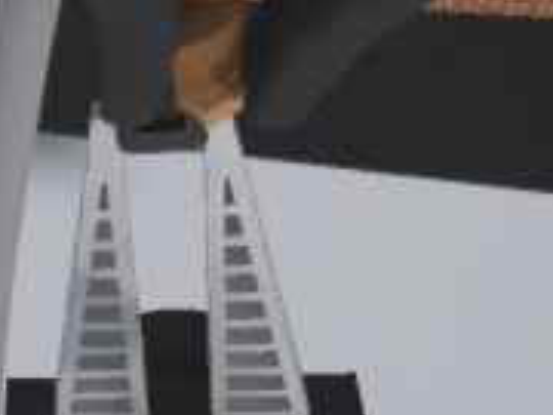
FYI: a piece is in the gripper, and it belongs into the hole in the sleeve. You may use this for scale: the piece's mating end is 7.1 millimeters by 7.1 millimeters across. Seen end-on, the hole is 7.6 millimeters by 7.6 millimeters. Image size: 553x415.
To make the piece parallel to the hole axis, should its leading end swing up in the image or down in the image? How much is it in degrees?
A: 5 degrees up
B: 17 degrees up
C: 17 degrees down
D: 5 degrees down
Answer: B
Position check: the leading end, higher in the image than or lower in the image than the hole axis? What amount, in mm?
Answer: higher, 1.1 mm
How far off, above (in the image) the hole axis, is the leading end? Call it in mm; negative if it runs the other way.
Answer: 1.1
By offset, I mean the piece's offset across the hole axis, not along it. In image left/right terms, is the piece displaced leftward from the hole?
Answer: No
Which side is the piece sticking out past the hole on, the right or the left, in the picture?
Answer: right
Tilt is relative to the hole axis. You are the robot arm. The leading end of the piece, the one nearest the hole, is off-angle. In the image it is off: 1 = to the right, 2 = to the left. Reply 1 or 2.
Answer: 1
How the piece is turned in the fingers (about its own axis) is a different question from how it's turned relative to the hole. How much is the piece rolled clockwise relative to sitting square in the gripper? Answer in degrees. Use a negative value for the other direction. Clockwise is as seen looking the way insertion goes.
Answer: -32
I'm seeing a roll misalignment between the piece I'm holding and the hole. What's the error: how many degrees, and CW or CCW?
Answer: 31° CCW
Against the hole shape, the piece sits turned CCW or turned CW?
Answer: CCW
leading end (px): (212, 101)
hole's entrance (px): (160, 107)
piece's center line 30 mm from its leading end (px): (206, 32)
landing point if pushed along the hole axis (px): (209, 101)
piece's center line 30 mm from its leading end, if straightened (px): (225, 101)
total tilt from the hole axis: 17 degrees
